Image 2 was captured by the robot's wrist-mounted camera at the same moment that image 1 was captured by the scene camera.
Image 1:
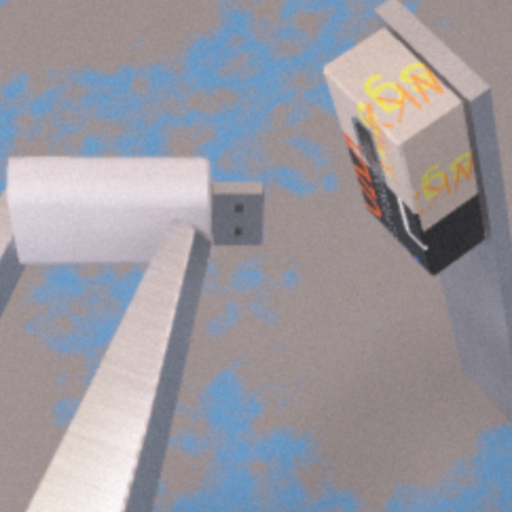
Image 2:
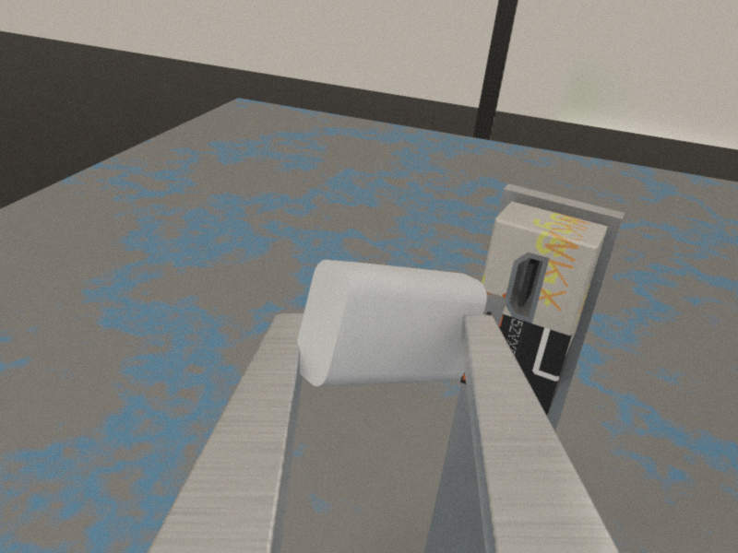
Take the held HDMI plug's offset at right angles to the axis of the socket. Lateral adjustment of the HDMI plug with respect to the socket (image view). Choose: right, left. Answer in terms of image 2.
Right

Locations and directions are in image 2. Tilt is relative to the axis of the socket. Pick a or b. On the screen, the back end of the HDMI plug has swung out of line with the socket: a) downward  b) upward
b

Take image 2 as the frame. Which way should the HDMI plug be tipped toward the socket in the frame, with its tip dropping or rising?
rising

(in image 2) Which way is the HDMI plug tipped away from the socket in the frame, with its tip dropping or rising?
dropping

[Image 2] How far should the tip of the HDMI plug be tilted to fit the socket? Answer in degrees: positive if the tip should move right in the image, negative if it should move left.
-27.7°

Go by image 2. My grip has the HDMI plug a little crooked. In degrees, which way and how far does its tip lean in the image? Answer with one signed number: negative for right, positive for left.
-27.7°

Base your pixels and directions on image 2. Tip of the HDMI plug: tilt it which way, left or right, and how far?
27.7° to the left

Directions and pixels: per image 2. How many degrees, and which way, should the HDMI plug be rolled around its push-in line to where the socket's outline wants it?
3.7° clockwise.

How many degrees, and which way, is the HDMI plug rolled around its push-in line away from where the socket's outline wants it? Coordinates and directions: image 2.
3.7° counterclockwise.
